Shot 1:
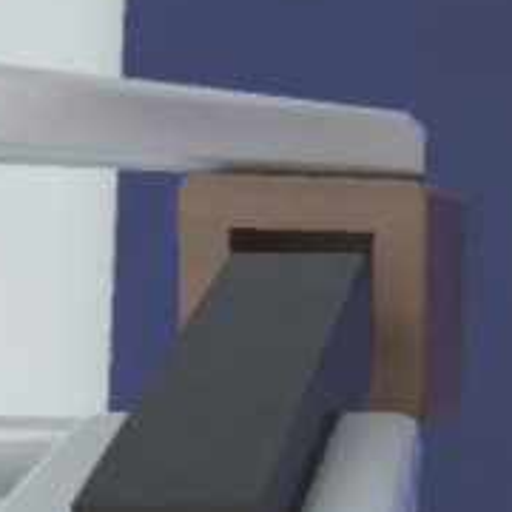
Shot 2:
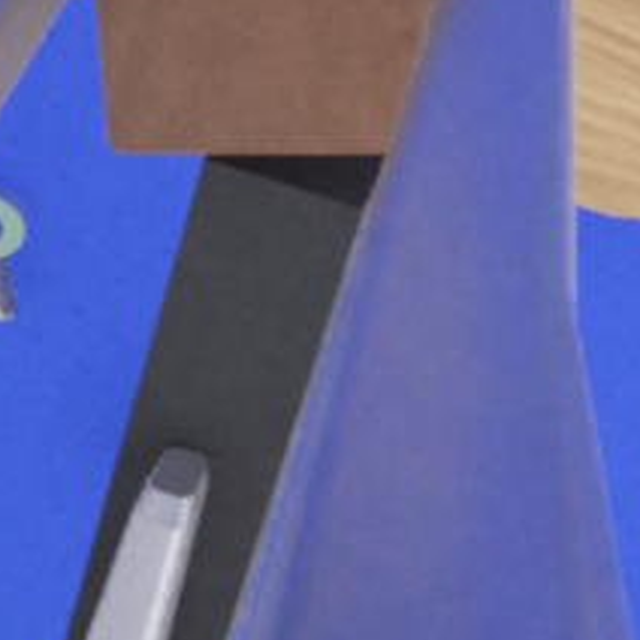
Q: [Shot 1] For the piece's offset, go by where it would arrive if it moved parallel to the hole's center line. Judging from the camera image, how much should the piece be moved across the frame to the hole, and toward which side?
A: 1 mm toward the left

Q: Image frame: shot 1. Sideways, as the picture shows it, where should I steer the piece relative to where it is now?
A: Further left

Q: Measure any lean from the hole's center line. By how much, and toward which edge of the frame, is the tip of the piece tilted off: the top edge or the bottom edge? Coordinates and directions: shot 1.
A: 19.3° toward the top edge

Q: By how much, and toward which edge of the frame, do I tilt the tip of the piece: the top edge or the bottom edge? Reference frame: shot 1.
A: 19.3° toward the bottom edge

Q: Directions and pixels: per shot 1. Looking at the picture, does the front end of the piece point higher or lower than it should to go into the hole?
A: higher

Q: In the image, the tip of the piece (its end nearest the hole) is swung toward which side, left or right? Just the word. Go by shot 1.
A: left

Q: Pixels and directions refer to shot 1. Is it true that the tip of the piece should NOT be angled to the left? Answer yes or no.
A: yes

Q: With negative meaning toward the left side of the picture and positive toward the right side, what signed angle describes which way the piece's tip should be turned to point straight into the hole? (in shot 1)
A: +3.1°

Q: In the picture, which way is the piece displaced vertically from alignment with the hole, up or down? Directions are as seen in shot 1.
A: Down

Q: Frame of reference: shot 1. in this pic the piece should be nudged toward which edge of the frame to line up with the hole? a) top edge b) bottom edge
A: a
